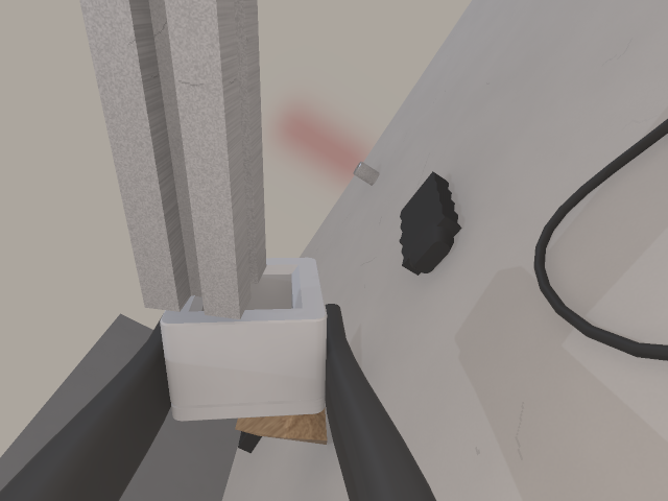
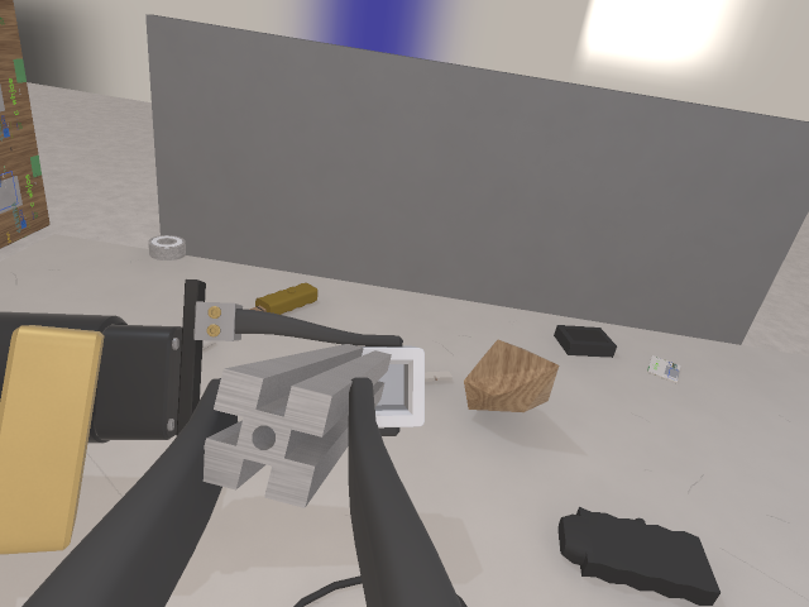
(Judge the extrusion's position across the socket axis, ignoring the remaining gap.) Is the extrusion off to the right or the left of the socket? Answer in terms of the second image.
It's off to the left.
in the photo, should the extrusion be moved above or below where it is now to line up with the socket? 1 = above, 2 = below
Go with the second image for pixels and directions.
2
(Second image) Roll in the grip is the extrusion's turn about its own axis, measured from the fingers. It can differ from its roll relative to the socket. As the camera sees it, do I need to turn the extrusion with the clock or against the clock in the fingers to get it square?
against
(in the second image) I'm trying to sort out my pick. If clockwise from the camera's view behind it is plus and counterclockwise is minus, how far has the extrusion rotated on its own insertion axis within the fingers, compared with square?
13°
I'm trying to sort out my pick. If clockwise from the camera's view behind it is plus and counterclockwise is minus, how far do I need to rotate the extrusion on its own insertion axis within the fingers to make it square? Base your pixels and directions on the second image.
-13°
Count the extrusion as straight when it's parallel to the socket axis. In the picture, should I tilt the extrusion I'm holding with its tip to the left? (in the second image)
Yes
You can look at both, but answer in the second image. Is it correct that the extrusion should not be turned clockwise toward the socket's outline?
Yes
